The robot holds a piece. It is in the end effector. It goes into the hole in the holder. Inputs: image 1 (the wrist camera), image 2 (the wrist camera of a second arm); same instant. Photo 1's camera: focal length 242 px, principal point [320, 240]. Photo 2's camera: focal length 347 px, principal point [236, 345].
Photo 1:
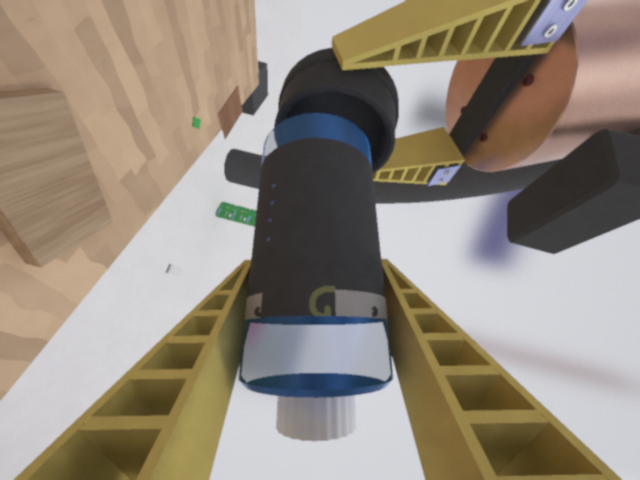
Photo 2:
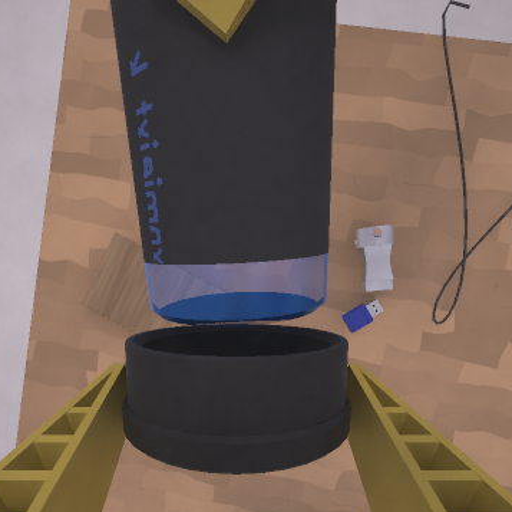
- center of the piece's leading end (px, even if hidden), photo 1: [316, 154]
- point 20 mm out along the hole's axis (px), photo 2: [236, 261]
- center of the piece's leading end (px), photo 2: [238, 305]
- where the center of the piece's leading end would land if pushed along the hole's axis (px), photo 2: [238, 332]

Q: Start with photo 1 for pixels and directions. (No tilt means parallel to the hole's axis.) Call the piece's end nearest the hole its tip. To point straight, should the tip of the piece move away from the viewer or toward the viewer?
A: away

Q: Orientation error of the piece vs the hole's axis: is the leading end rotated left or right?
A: left

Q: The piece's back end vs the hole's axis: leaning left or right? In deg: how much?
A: right, 8.5°
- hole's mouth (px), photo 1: [332, 145]
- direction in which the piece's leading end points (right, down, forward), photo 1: [0.00, -0.93, 0.38]
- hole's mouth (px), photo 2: [236, 335]
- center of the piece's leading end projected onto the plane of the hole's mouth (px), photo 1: [319, 142]
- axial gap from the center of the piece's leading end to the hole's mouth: 8 mm
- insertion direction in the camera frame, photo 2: [0.00, 0.98, 0.17]
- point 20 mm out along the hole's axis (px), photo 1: [327, 177]

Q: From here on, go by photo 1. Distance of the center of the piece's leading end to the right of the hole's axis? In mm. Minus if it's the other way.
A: -7

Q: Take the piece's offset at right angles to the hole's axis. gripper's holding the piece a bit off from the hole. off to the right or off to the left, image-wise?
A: to the left
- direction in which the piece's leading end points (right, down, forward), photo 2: [0.05, 0.95, 0.31]
